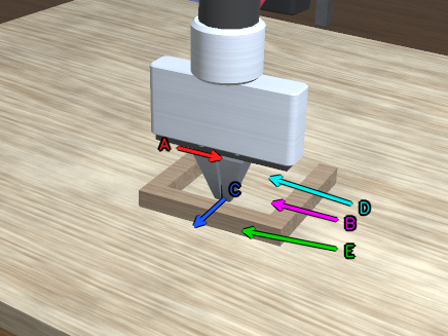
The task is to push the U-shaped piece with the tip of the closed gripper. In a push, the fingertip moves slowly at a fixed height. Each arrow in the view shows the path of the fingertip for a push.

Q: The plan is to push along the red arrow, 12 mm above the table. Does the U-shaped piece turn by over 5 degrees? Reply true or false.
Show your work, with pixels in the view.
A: The push goes from (178, 147) to (219, 158).
In the view, it goes mostly right.
The center of mass is at (232, 193).
The push's line passes above the center of mass.
Pushing right, above the center of mass, turns it clockwise.
Answer: true
